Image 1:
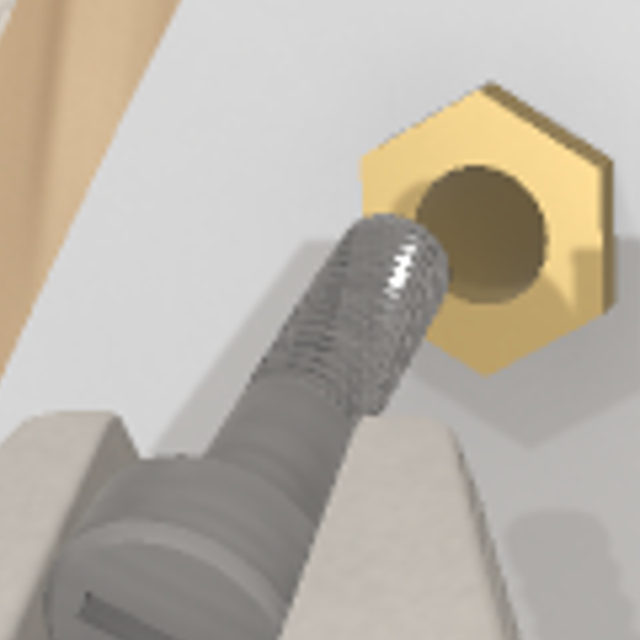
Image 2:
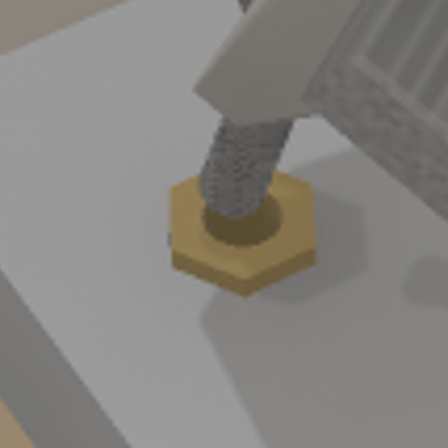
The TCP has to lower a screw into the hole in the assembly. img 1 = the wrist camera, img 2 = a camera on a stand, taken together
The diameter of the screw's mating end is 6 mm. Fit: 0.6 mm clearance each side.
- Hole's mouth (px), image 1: [480, 235]
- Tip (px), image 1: [395, 265]
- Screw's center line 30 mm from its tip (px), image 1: [183, 625]
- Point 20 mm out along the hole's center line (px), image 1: [342, 339]
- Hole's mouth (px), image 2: [242, 216]
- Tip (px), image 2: [230, 191]
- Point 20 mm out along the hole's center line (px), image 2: [241, 55]
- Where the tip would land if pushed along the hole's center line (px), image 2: [231, 236]
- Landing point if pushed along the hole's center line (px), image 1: [433, 237]

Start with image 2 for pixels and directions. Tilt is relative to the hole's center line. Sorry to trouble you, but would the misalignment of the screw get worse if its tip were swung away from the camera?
Yes

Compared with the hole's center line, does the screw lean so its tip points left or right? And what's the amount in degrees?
Left, 13 degrees

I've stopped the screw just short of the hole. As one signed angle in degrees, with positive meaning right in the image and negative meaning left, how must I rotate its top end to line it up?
-13°

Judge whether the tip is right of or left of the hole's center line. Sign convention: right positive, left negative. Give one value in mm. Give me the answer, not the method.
-1.0

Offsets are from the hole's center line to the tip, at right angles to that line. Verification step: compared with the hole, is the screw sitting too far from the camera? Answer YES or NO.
NO
